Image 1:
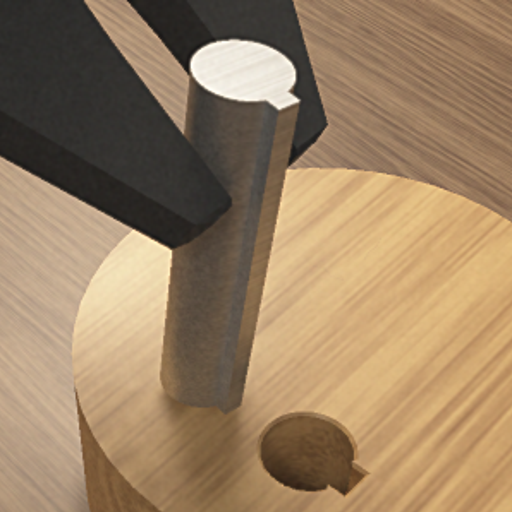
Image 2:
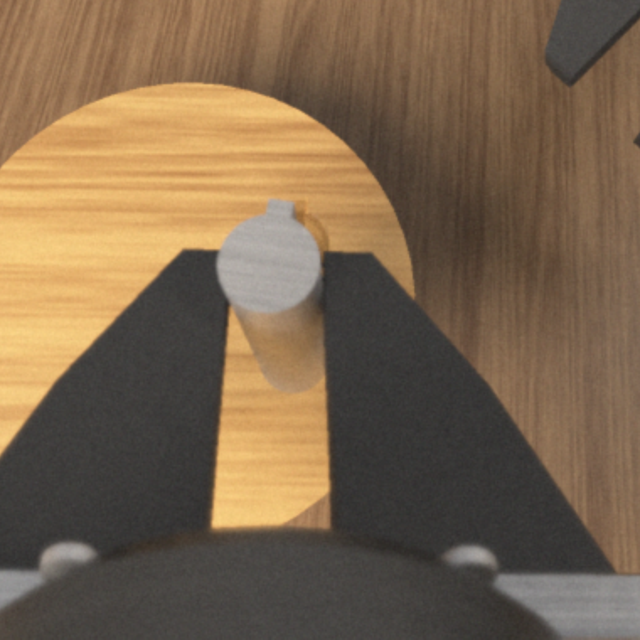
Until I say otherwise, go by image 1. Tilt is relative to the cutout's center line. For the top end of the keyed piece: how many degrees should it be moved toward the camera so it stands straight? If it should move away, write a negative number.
+3°
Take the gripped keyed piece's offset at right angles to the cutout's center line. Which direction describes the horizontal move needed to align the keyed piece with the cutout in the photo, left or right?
Right
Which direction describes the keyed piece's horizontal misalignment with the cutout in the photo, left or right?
Left
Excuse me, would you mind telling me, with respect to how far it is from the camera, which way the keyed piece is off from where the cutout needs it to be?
Too far from the camera
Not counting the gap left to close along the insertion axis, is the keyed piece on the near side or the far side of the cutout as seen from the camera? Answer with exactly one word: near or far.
far
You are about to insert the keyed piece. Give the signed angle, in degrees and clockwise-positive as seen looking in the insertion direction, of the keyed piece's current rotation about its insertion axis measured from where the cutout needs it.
+10°
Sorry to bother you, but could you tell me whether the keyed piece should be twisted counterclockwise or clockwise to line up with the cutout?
Counterclockwise
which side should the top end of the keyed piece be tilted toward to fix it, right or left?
left
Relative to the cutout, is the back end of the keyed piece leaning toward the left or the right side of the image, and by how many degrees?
Toward the right side, 4 degrees
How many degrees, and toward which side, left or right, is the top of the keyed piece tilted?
4 degrees, right
